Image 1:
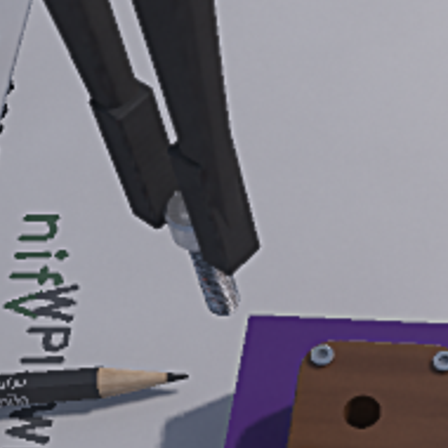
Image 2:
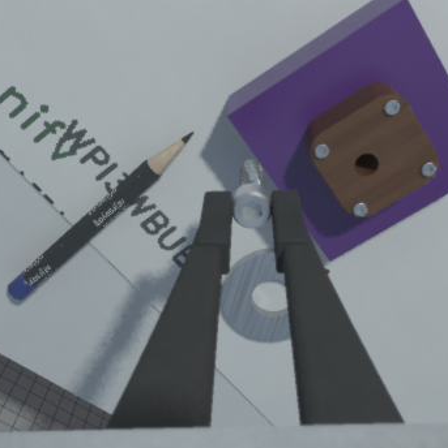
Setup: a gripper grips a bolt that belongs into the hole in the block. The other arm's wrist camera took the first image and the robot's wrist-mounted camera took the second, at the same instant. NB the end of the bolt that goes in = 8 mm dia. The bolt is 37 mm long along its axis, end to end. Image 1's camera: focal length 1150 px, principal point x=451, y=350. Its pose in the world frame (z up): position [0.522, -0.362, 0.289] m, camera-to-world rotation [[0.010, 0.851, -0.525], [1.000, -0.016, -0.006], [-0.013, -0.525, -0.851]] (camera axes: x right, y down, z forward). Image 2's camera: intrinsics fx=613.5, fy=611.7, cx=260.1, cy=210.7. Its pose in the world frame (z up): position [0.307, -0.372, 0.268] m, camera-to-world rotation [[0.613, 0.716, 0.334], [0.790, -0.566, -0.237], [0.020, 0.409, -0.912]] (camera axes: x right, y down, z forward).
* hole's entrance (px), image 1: x=362, y=411
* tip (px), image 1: x=224, y=303
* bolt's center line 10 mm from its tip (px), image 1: x=216, y=279
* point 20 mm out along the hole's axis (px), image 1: x=354, y=367
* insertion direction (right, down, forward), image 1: [0.01, 0.52, 0.85]
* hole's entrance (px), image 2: x=366, y=164
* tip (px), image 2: x=251, y=169
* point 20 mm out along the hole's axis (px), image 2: x=377, y=184
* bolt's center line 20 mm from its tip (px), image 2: x=251, y=190
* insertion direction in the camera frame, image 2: [-0.02, -0.41, 0.91]
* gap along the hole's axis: 6 mm
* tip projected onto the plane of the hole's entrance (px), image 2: x=251, y=163
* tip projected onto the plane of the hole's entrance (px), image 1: x=228, y=317

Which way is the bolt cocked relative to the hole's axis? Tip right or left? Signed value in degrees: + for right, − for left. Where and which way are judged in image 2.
0

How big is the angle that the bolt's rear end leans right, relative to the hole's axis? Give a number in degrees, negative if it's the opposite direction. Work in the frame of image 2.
0

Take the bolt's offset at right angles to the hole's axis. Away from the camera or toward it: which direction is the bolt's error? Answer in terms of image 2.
Toward the camera.

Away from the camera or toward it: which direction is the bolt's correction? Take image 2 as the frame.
Away from the camera.

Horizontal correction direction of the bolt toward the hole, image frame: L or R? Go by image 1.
R

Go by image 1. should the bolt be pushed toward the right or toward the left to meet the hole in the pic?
toward the right
